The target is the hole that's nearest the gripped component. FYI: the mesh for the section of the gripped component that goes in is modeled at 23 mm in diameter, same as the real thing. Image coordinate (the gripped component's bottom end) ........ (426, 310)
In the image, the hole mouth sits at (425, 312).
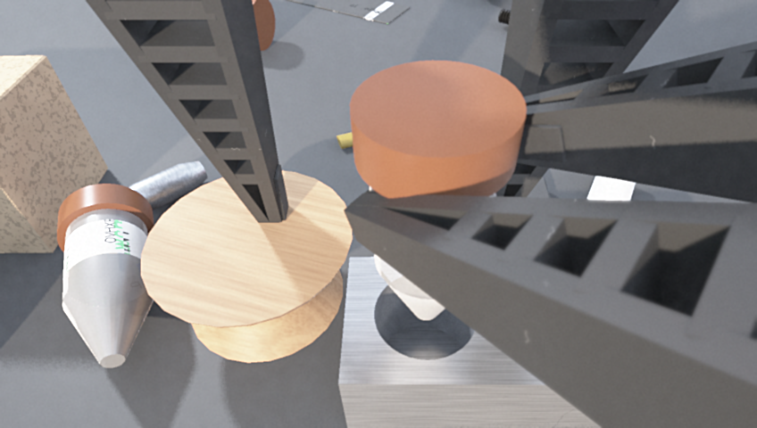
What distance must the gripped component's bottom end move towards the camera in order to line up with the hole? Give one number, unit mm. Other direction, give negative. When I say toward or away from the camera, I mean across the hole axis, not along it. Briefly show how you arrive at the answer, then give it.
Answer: Tip at (426, 310), hole at (425, 312)
Gap along the axis ≈ 0.2 mm
Pushed straight in, it lands at (426, 310)
Its miss has a component of 2.6 px away from the camera
Scale that way ≈ 3.52 px/mm
Offset = 2.6 / 3.52 = 0.7 mm
Answer: 0.7
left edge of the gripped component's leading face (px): (414, 309)
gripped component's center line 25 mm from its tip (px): (429, 241)
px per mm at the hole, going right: 4.2
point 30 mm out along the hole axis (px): (429, 227)
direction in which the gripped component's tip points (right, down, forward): [0.03, 0.71, 0.71]
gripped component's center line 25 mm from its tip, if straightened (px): (429, 241)
